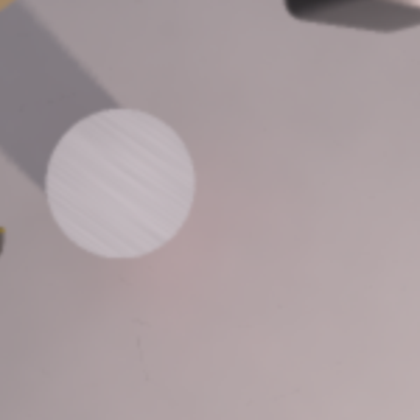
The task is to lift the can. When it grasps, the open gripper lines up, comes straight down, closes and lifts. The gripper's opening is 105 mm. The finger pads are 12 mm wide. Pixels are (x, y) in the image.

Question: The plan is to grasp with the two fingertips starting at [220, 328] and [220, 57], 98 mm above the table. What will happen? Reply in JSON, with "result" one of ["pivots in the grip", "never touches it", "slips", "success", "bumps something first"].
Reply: {"result": "never touches it"}
